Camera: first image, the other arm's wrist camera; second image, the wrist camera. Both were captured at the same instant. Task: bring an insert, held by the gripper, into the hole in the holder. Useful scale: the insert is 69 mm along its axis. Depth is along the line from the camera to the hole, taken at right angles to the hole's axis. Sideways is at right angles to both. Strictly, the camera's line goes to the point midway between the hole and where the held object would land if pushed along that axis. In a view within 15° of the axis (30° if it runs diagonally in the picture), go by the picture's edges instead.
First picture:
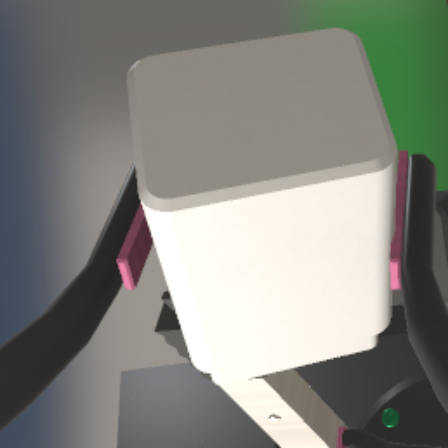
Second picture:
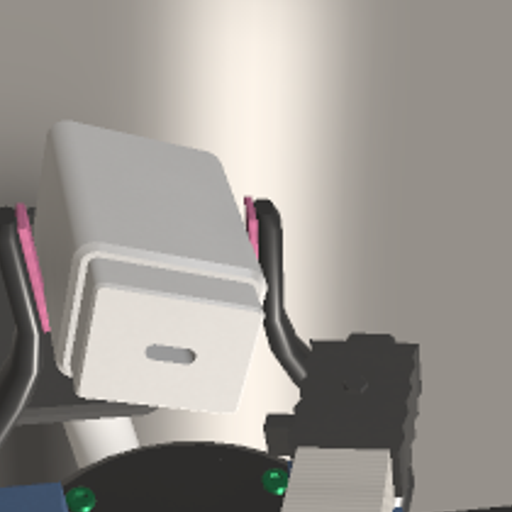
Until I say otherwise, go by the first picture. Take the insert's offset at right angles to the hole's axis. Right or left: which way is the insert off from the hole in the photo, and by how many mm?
Left, 13.1 mm
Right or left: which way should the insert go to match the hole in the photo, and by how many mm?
Right, 13.1 mm
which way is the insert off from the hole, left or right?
left
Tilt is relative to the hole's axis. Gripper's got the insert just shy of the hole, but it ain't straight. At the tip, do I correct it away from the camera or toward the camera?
Toward
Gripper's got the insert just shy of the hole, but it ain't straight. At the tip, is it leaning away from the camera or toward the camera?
Away
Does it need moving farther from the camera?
No.
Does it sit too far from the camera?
Yes.
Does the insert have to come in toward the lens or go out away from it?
in
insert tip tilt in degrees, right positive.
-19
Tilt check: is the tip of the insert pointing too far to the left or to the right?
left
